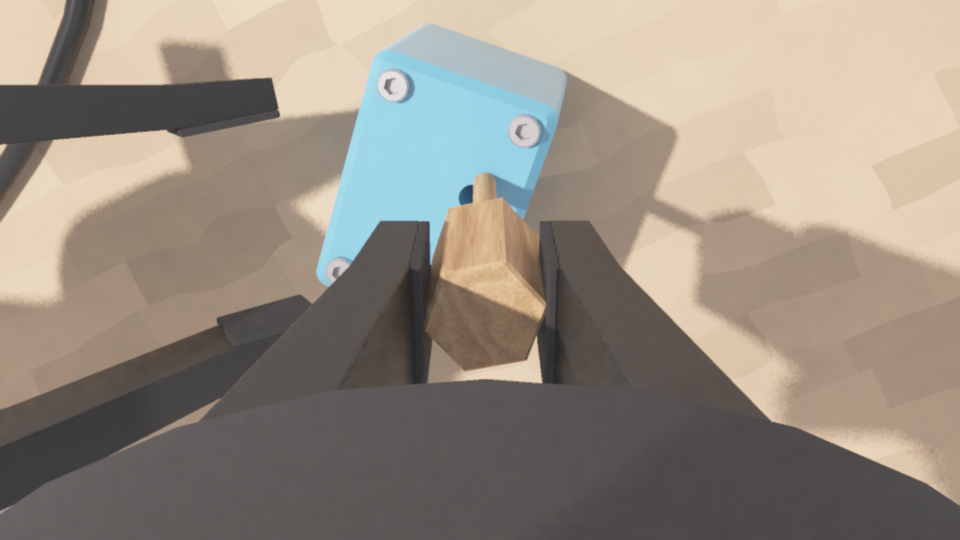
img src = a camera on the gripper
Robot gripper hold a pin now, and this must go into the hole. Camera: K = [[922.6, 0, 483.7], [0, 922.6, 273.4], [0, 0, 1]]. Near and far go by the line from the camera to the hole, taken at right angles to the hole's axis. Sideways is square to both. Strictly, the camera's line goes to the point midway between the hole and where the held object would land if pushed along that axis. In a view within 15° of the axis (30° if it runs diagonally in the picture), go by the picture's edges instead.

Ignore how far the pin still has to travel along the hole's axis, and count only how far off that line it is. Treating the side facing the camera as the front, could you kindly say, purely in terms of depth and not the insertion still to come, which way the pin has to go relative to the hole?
Toward the back
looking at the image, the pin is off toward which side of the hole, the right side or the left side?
the right side
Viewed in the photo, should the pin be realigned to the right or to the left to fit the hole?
Left
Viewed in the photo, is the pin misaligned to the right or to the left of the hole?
Right
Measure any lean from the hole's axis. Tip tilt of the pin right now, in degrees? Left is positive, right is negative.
+6.5°
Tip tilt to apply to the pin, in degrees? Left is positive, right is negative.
-6.5°
